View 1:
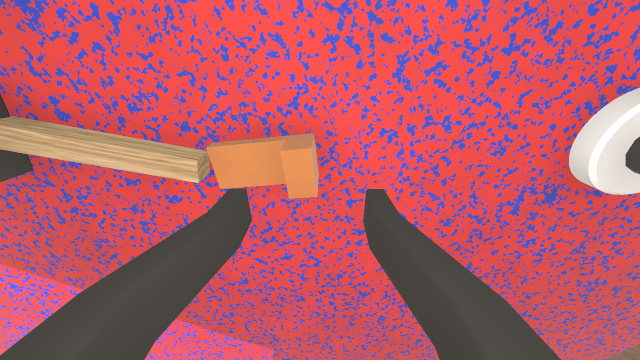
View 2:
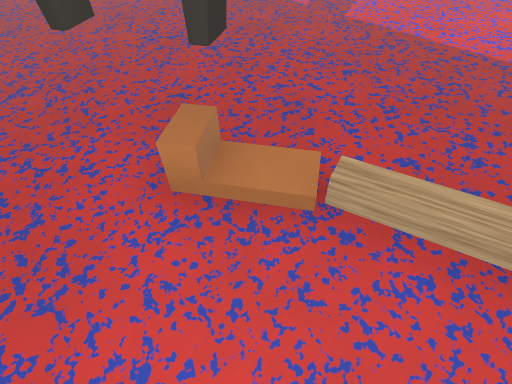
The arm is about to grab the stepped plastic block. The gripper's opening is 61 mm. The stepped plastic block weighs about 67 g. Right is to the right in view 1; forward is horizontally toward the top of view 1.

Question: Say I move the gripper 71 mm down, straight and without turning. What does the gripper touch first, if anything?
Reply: Nothing

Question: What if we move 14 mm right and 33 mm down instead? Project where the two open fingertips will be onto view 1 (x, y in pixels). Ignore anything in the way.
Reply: (285, 178) and (377, 178)

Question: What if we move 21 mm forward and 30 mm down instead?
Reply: (259, 149) and (360, 150)
